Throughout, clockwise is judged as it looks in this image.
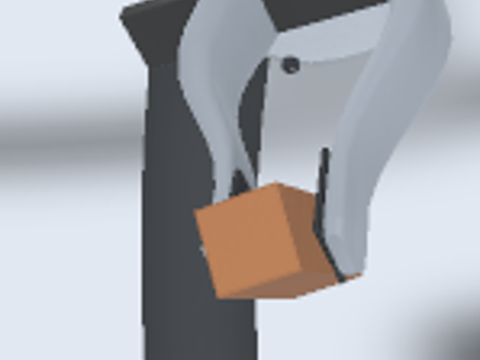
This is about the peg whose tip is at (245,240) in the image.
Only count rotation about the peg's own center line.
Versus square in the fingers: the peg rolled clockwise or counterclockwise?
counterclockwise
